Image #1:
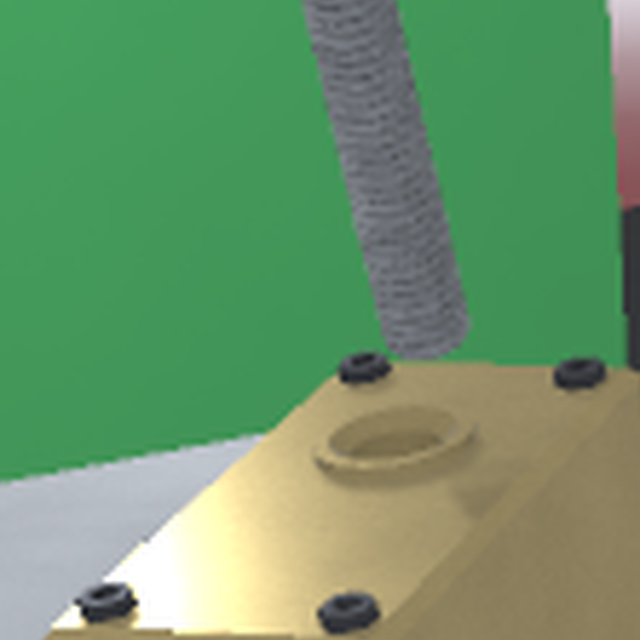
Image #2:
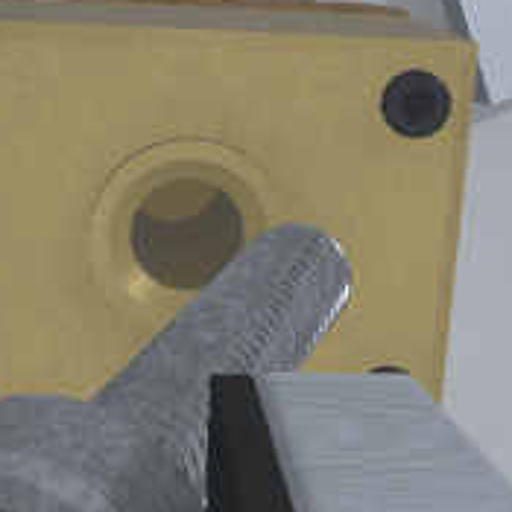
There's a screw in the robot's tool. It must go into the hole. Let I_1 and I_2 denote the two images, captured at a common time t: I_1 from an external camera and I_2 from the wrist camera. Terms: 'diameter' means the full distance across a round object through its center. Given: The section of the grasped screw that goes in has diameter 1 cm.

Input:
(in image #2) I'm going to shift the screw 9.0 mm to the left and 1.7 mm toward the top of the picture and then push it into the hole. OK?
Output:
Not yet. Swing the screw's tail end 19 deg to the right and 5 deg toward the top of the picture, pivoting on its tip. Then make that move, and slide it straight in.
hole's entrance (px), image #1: (393, 433)
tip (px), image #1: (427, 333)
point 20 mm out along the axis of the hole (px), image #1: (367, 267)
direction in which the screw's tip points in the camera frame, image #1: [0.07, 0.80, 0.60]
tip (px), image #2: (297, 276)
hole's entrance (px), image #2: (188, 239)
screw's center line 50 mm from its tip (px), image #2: (102, 498)
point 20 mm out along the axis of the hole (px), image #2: (199, 284)
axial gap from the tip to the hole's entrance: 8.3 mm
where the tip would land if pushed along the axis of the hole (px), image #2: (287, 257)
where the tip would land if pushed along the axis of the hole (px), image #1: (437, 400)
